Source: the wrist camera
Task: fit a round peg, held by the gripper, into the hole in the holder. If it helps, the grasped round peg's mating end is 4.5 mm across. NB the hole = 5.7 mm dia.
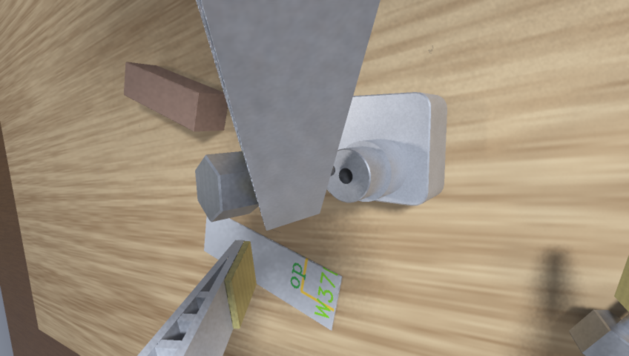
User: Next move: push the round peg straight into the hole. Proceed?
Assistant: No. Swing the round peg's tail end 3° down in the image and 15° toward the camera, pivoting on its tip. Move the round peg 3.3 mm down in the image and 2.2 mm toward the camera. Then guide it straight in.
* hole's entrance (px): x=345, y=176
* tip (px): x=333, y=169
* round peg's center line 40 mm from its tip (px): x=227, y=185
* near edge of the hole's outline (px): x=352, y=174
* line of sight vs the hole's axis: 32°
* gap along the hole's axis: 3.1 mm
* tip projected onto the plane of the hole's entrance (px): x=338, y=168
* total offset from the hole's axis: 3.9 mm
